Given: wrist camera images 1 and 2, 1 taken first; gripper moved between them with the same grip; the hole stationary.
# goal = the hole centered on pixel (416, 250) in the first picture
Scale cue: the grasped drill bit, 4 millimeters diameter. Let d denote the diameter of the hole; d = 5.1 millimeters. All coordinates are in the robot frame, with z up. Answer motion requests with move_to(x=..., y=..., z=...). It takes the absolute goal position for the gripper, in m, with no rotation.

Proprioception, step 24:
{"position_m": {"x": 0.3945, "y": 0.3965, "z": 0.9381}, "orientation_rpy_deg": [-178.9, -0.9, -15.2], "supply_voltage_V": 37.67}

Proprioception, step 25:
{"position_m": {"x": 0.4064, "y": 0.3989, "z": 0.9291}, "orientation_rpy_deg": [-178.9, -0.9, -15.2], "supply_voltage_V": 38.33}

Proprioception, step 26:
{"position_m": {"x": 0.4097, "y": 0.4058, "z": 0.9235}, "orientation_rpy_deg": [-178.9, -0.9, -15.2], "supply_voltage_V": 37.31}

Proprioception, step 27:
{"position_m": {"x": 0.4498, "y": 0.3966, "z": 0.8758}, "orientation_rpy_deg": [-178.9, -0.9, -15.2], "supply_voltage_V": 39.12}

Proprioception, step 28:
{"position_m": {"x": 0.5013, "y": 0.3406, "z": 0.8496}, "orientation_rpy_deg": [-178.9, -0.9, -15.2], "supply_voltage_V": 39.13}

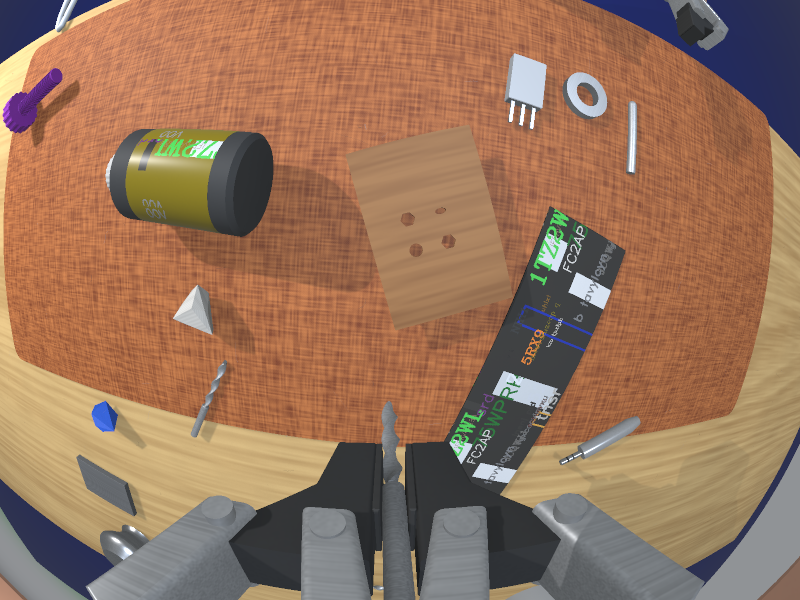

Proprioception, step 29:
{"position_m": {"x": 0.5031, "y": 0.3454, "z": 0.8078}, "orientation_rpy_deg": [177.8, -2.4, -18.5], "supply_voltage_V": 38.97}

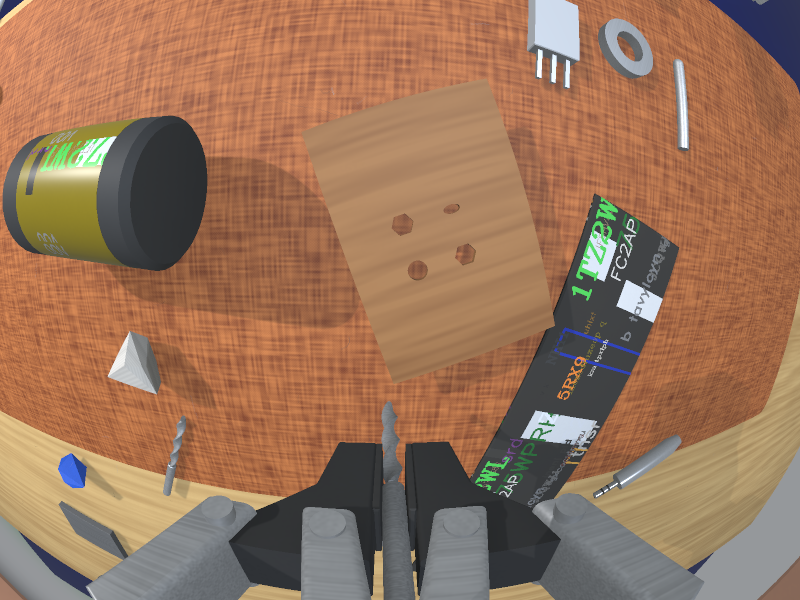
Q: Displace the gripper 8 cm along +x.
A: move_to(x=0.5831, y=0.3454, z=0.8078)
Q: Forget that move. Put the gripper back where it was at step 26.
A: move_to(x=0.4097, y=0.4058, z=0.9235)
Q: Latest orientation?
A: [177.8, -2.4, -18.5]
